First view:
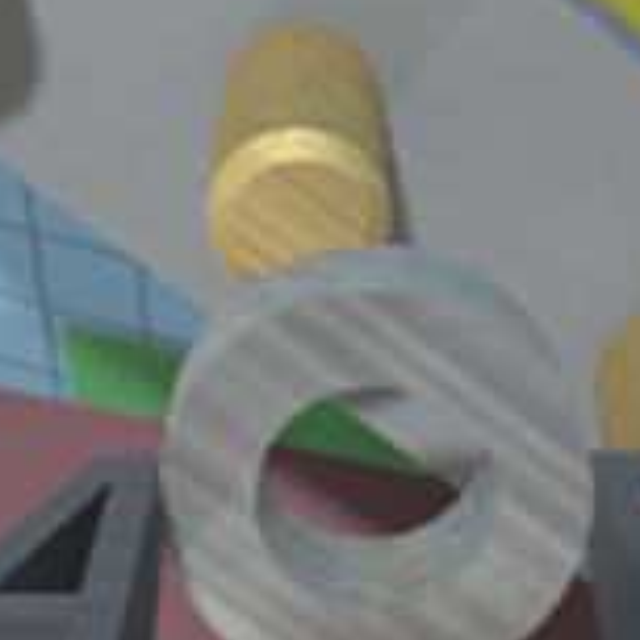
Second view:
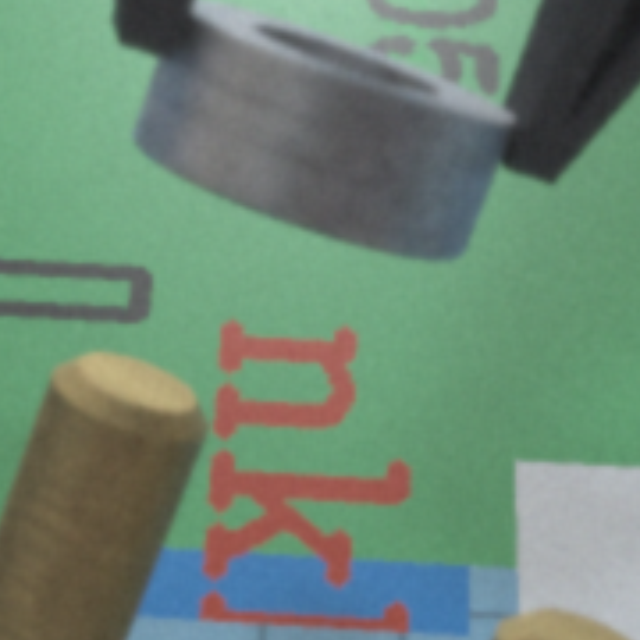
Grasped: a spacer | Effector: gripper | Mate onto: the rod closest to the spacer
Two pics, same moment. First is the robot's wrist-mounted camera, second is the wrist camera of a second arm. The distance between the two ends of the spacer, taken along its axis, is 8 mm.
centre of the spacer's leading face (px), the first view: (371, 436)
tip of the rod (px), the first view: (298, 224)
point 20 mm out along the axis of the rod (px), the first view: (295, 390)
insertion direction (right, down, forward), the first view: [-0.02, -0.42, 0.91]
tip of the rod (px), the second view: (138, 381)
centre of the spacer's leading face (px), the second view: (297, 196)
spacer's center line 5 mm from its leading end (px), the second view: (329, 107)
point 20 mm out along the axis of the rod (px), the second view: (261, 53)
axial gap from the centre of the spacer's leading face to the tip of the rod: 14 mm
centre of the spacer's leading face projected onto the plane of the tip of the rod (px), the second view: (204, 433)
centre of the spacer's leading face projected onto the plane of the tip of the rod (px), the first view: (365, 313)
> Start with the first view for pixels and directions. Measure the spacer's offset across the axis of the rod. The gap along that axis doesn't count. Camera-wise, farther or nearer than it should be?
Farther
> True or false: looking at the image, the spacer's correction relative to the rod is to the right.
False
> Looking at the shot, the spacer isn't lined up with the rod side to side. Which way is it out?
Right
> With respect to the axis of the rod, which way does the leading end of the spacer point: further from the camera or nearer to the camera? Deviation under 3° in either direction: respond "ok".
further
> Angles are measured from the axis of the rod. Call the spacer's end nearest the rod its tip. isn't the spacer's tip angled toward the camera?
no
